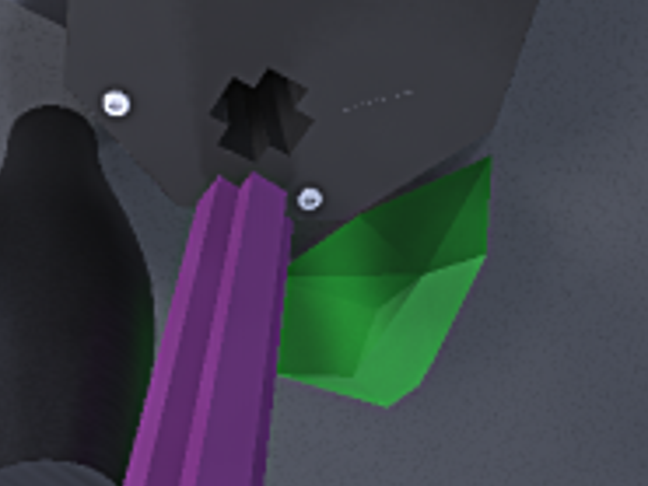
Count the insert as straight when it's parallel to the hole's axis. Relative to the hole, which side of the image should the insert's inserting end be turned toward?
Left

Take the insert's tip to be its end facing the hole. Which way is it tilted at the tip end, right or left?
right

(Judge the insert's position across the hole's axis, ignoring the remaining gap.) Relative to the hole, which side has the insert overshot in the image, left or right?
Left

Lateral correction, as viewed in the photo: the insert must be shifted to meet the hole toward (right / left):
Right

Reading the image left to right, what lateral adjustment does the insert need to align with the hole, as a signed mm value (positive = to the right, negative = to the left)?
+6.1 mm

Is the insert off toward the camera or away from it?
away

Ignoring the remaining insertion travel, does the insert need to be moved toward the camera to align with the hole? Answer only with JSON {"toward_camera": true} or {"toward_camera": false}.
{"toward_camera": true}
